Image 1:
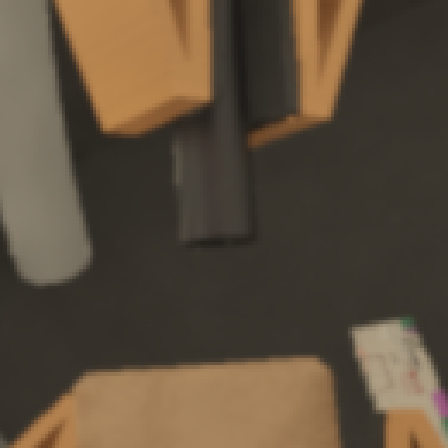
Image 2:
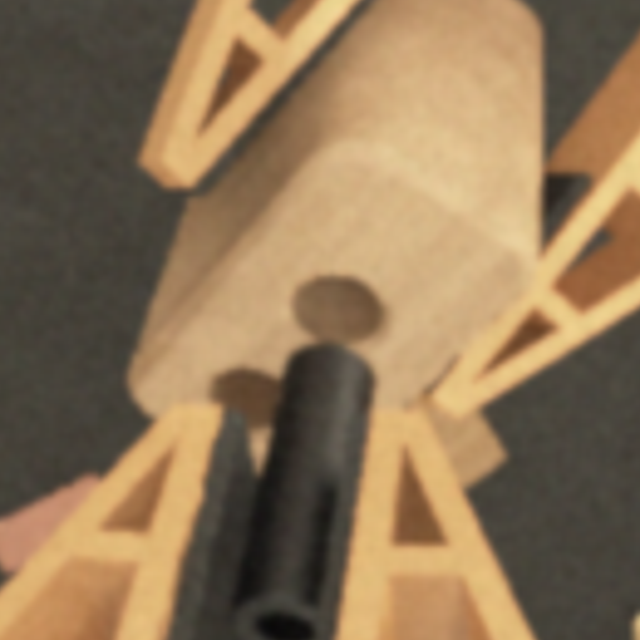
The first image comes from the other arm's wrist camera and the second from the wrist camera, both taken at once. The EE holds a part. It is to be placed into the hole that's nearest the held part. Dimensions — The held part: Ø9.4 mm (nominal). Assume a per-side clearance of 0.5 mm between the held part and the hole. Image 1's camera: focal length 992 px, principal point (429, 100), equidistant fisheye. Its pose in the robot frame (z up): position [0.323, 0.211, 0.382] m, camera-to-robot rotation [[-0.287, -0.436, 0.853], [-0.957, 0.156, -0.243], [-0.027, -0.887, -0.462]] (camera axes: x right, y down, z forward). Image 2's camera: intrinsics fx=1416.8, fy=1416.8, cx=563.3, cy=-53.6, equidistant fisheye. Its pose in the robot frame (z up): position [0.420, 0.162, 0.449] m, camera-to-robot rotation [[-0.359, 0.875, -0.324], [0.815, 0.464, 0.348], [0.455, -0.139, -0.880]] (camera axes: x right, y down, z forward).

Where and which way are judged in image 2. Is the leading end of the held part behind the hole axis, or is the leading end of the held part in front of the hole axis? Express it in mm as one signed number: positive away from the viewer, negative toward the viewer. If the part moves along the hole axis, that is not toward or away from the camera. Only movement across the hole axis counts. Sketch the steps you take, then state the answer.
Image 2: tip at (329, 376), hole at (336, 316)
Image 1: tip at (219, 242), hole at (217, 368)
Let g be the gap along the axis, d the offset away from image 2's camera, and s the offset to the right in image 2
s ≈ 0.5 mm
In image 2 it looks 6.1 mm out along the axis: 0.67 g + 0.74 d = 6.1
In image 1 it looks 15.1 mm out along the axis: 1.0 g - 0.02 d + 0.01 s = 15.1
Solving: g = 15.0 mm, d = -5.3 mm
Final answer: -5.3
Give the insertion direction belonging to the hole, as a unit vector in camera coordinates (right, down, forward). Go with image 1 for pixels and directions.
[0.11, 0.96, -0.26]
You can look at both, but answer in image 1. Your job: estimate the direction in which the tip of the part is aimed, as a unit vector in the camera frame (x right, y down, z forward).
[0.11, 0.96, -0.26]
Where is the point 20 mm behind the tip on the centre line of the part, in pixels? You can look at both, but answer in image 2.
(302, 527)
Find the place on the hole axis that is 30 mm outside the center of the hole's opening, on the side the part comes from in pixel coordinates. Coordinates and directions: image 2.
(298, 520)
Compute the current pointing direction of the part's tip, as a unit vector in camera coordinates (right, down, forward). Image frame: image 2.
[0.00, -0.44, 0.90]
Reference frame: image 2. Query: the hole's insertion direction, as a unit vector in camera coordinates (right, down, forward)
[0.00, -0.44, 0.90]
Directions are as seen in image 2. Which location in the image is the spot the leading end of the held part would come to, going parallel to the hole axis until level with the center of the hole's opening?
(346, 282)
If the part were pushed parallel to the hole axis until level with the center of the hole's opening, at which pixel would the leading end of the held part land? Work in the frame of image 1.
(229, 366)
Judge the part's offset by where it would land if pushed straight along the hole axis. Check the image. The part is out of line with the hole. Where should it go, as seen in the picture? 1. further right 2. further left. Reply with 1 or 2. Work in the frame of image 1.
2
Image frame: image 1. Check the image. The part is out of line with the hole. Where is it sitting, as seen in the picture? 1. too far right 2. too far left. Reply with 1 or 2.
1
